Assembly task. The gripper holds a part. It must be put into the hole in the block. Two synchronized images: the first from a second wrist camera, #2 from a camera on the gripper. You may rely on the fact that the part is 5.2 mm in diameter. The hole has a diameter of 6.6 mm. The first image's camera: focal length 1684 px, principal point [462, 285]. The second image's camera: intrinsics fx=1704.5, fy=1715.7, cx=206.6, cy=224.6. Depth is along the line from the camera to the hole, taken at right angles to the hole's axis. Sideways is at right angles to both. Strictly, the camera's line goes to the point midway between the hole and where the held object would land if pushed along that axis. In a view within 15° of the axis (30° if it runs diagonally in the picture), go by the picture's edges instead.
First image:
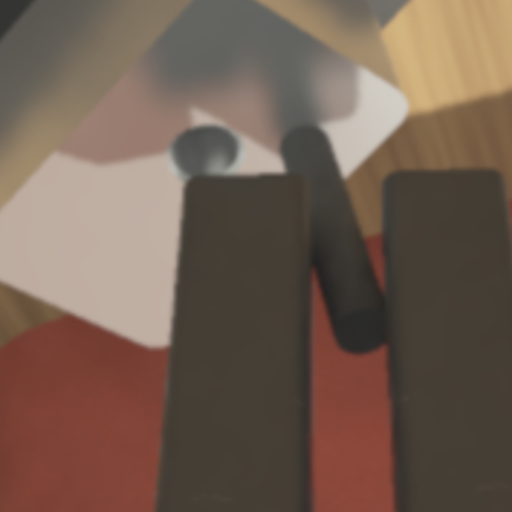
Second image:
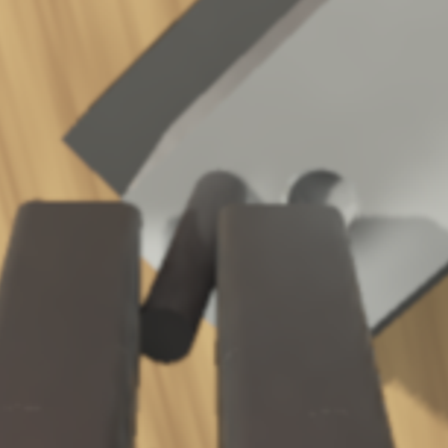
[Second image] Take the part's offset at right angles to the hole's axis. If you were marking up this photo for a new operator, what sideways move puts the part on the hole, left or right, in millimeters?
Right, 9.2 mm
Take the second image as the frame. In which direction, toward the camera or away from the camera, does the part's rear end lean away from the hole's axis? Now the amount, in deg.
Away, 5°
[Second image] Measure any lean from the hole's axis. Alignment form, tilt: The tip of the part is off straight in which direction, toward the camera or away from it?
The tip is off straight by 5° toward the camera.
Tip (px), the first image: [305, 147]
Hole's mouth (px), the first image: [206, 155]
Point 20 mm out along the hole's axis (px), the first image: [236, 296]
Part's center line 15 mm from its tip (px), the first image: [334, 237]
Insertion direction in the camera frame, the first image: [-0.24, -0.68, 0.69]
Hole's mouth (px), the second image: [321, 204]
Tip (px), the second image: [220, 195]
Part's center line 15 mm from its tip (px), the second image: [192, 263]
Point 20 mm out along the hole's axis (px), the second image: [296, 280]
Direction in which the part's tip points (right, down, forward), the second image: [0.17, -0.41, 0.90]
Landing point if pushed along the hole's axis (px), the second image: [220, 194]
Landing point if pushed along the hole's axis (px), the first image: [304, 145]
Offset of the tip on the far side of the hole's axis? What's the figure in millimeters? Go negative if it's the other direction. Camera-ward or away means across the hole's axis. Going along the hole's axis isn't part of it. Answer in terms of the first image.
+1.6
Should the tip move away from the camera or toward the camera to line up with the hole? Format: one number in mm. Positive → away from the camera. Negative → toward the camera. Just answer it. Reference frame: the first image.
-1.6
